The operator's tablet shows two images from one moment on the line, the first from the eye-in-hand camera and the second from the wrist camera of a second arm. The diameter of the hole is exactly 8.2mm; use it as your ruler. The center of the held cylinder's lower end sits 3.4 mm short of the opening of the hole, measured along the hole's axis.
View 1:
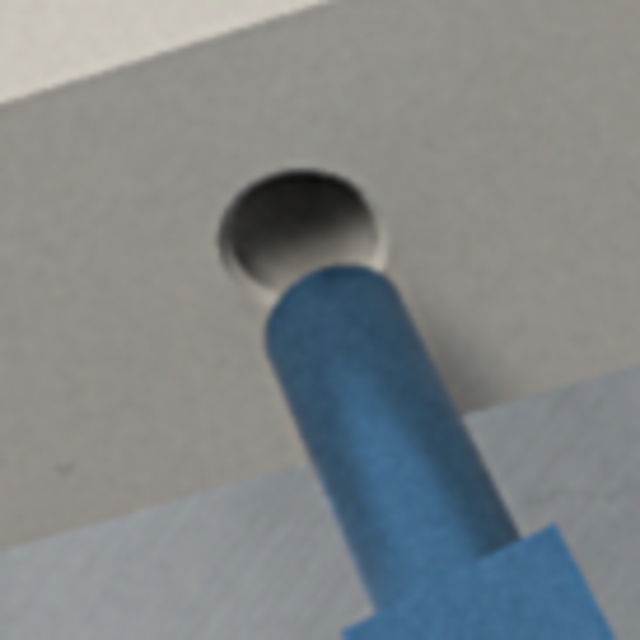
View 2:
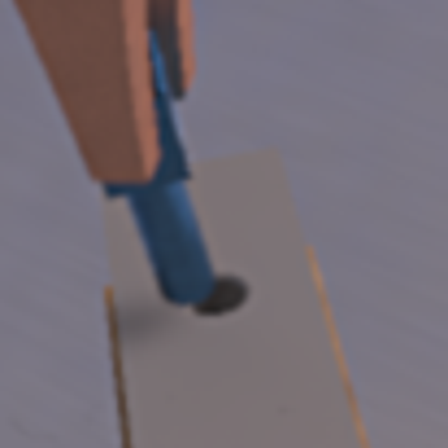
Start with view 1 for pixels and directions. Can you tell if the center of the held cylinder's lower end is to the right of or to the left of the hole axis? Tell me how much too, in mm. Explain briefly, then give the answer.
Leading end at (334, 327), hole at (303, 241)
Gap along the axis ≈ 3.4 mm
Pushed straight in, it lands at (335, 288)
Its miss has a component of 33.9 px to the right
Scale that way ≈ 18.27 px/mm
Offset = 33.9 / 18.27 = 1.9 mm
Answer: 1.9 mm right
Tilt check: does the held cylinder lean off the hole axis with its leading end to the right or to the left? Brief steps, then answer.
Leading end at (334, 327)
20 mm back along its center line: (447, 574)
If it were straight, that would be at (327, 589)
The difference has a component of 119.2 px to the right
At about 21.18 px/mm, that's 119.2 / 21.18 = 5.6 mm
Its tail end leans asin(5.6 / 20) = 16° that way, so its leading end points to the left
Answer: left
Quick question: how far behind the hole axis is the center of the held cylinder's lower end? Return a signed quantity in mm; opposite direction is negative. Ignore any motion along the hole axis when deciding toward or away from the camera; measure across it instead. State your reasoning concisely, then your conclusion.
View 1: leading end at (334, 327), hole at (303, 241)
View 2: leading end at (187, 282), hole at (216, 294)
Let g be the gap along the axis, d the offset away from view 1's camera, and s the offset to the right in view 1
s ≈ 1.9 mm
In view 1 it looks 4.4 mm out along the axis: 0.57 g + 0.82 d - 0.01 s = 4.4
In view 2 it looks 2.3 mm out along the axis: 0.8 g + 0.22 d - 0.56 s = 2.3
Solving: g = 3.4 mm, d = 3.0 mm
Answer: 3.0
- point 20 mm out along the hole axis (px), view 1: (292, 487)
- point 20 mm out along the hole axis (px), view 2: (193, 171)
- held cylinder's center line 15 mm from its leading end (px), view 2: (162, 212)
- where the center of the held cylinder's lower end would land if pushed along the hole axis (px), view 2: (191, 302)
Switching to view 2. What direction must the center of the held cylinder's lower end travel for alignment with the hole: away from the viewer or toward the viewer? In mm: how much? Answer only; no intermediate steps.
0.6 mm away
